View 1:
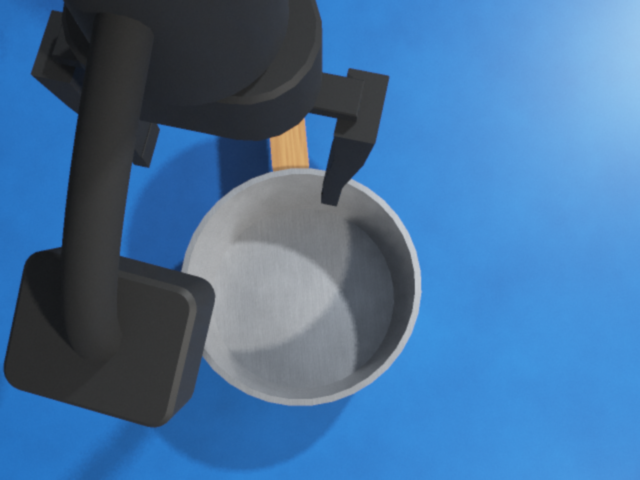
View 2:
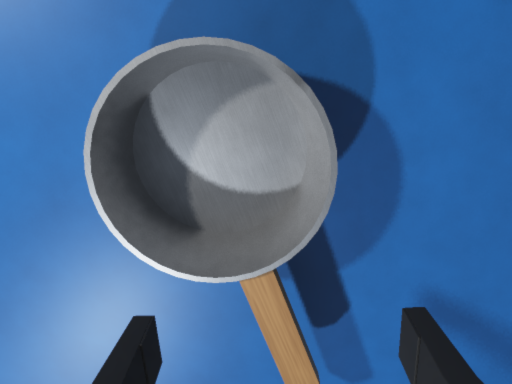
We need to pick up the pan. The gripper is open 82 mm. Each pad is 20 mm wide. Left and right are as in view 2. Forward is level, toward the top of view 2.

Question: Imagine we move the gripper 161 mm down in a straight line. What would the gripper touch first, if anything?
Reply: The pan
